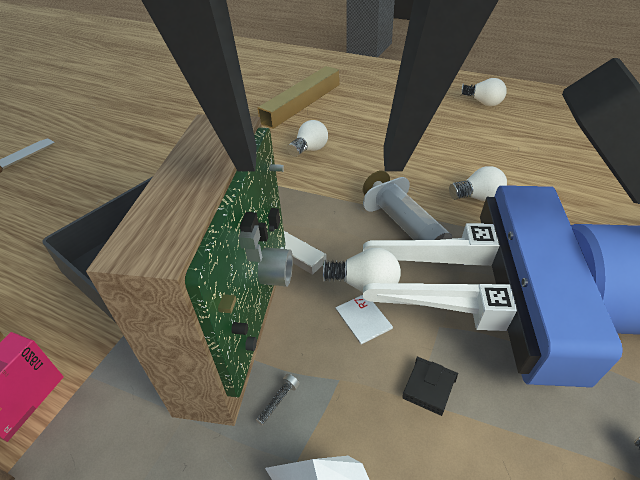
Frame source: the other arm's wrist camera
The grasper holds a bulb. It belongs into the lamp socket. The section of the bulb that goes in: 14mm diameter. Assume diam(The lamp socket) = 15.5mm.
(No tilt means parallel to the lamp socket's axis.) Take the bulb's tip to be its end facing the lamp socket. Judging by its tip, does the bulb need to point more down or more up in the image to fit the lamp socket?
up
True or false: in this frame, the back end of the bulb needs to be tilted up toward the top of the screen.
False
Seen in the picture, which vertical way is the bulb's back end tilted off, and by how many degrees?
Up, 3°
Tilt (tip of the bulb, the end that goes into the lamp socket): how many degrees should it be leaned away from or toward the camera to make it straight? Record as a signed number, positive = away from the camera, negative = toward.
5°
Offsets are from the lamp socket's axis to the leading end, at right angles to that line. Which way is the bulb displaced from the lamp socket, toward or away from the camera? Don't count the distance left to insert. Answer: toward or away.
away
